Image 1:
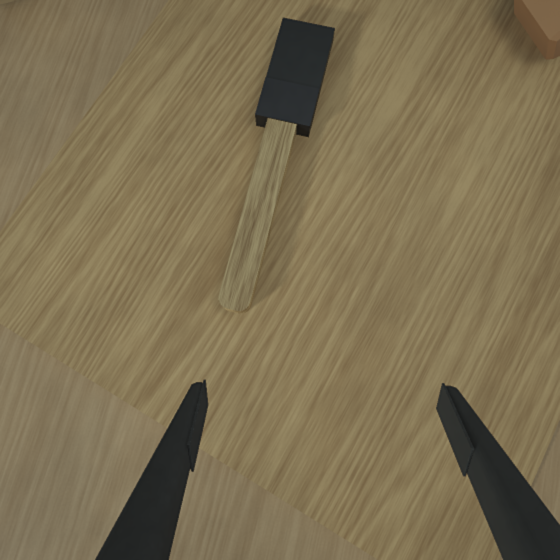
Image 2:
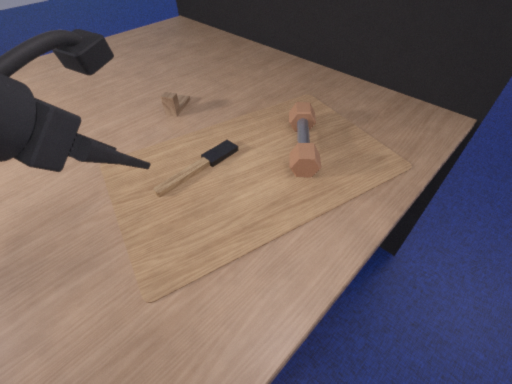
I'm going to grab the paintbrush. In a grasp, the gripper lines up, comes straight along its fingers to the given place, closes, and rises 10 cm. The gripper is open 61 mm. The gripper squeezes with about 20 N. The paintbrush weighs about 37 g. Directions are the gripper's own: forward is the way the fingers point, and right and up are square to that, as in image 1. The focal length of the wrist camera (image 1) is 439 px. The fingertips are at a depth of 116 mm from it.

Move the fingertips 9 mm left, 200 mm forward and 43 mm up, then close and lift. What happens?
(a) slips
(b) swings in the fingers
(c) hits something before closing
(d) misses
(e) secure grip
e

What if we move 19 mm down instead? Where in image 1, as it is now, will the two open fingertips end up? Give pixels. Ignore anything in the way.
(212, 443) and (426, 447)

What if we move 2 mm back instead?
(205, 398) and (441, 402)

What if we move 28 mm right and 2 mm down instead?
(311, 399) and (543, 402)

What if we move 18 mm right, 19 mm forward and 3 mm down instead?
(278, 358) and (479, 361)

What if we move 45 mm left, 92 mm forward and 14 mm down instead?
(146, 275) and (277, 276)

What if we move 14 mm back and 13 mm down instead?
(202, 471) and (446, 475)

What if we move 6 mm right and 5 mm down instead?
(231, 408) and (457, 411)

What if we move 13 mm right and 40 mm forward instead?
(264, 311) and (441, 313)
